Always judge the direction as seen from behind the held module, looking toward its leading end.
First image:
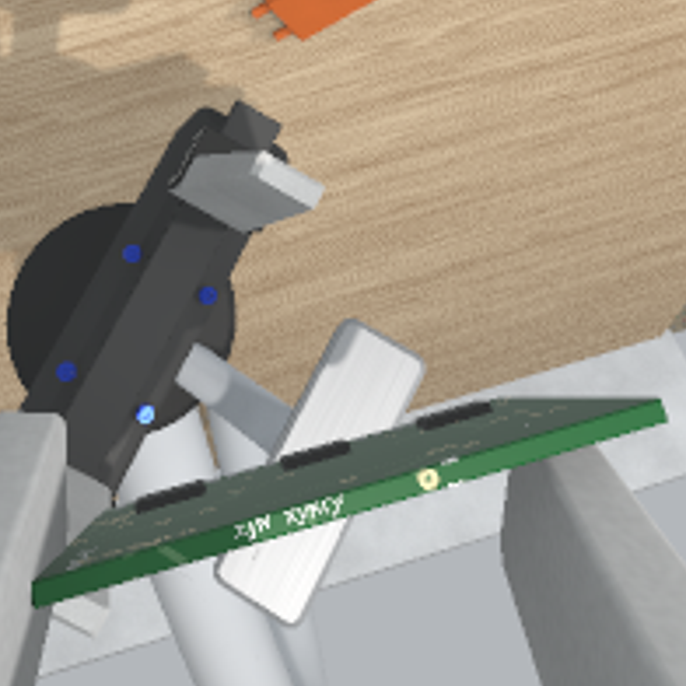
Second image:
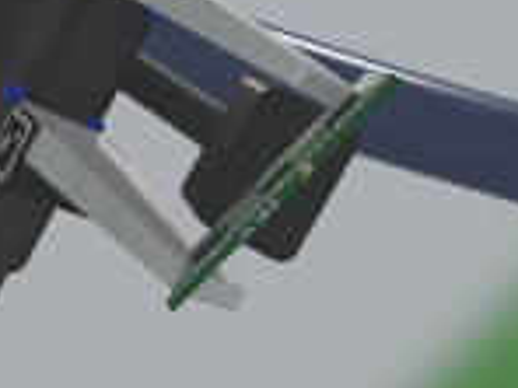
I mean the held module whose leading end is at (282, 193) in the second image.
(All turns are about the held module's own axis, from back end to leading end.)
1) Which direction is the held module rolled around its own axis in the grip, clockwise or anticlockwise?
Anticlockwise

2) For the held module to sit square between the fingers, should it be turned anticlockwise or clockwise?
Clockwise
